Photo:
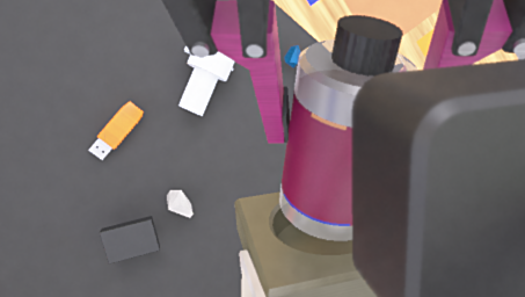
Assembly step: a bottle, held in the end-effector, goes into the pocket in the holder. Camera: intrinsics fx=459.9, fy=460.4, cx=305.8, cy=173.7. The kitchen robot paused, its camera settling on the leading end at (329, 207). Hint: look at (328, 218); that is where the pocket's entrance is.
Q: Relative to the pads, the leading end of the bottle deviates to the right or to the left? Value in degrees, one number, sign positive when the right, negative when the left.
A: -9
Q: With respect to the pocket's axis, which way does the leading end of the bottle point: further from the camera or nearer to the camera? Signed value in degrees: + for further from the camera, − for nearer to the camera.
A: 9
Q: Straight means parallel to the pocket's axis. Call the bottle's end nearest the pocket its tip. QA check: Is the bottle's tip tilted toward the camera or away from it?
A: The tip is tilted 9° away from the camera.
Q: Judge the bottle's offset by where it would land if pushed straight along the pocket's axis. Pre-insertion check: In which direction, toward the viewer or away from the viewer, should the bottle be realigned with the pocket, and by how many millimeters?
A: Away from the viewer, 6 mm
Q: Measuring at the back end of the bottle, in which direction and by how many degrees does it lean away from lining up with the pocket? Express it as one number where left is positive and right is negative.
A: -9°
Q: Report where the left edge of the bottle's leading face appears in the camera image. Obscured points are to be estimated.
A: (283, 201)
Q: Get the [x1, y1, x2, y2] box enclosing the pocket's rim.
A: [272, 190, 385, 252]
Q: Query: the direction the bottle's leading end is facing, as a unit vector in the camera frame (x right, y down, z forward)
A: [-0.14, 0.79, 0.60]
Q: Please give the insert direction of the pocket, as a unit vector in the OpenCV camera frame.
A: [0.01, 0.89, 0.46]
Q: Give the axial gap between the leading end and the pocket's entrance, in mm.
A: 10 mm
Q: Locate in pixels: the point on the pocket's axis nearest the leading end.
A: (329, 199)
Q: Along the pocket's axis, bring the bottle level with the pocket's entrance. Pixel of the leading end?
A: (329, 226)
